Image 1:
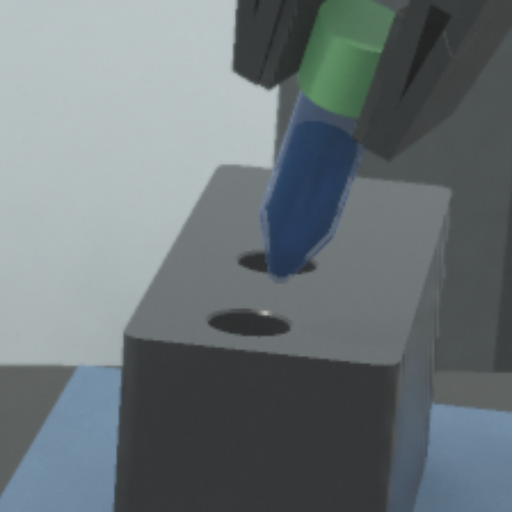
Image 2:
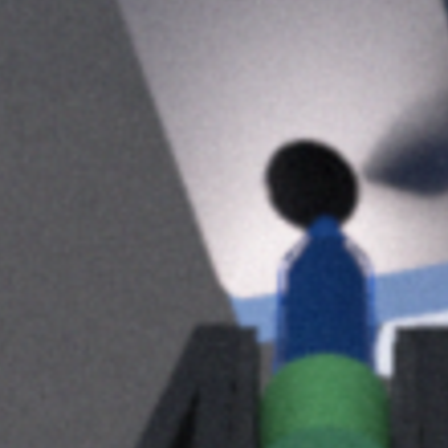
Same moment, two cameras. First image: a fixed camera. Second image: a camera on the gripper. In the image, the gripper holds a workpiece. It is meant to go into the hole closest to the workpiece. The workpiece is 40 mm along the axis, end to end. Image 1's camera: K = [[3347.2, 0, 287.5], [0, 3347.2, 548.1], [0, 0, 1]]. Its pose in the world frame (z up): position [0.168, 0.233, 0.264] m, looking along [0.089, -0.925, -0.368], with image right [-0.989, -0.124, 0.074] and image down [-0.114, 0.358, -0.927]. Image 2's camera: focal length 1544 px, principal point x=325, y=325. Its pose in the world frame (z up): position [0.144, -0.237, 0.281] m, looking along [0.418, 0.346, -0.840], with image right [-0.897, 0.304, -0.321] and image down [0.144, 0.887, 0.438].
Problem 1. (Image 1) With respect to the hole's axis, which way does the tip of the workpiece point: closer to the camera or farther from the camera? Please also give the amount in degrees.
farther, 17°

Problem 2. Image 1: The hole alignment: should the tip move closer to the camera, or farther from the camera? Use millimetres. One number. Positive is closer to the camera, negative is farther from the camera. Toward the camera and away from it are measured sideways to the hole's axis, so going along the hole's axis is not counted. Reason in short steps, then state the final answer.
Image 1: tip at x=278, y=278, hole at x=249, y=322
Image 2: tip at x=325, y=226, hole at x=311, y=187
Let g be the gap along the axis, d the offset away from image 1's camera, and s the offset to the right in image 1
s ≈ 3.3 mm
In image 1 it looks 6.1 mm out along the axis: 0.95 g + 0.31 d = 6.1
In image 2 it looks 4.1 mm across the axis (right is positive): -0.9 d + 0.44 s = 4.1
Solving: g = 7.4 mm, d = -2.9 mm
So: -2.9

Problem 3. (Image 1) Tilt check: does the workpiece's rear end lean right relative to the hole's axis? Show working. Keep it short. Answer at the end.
Tip at x=278, y=278
30 mm back along its center line: x=343, y=90
If it were straight, that would be at x=295, y=54
The difference has a component of 49.9 px right
At about 7.84 px/mm, that's 49.9 / 7.84 = 6.4 mm
Its rear end leans asin(6.4 / 30) = 12° that way, so its tip points left
So: yes

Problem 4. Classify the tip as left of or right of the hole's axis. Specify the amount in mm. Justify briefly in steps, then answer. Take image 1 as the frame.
Tip at x=278, y=278, hole at x=249, y=322
Gap along the axis ≈ 7.4 mm
Pushed straight in, it lands at x=274, y=331
Its miss has a component of 25.0 px right
Scale that way ≈ 7.51 px/mm
Offset = 25.0 / 7.51 = 3.3 mm
So: right, 3.3 mm
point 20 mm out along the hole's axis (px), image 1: x=260, y=177
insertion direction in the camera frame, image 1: [-0.07, 0.93, 0.37]
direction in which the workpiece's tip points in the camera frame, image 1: [-0.28, 0.74, 0.61]
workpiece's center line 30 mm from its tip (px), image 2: x=325, y=404
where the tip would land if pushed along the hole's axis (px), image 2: x=346, y=202
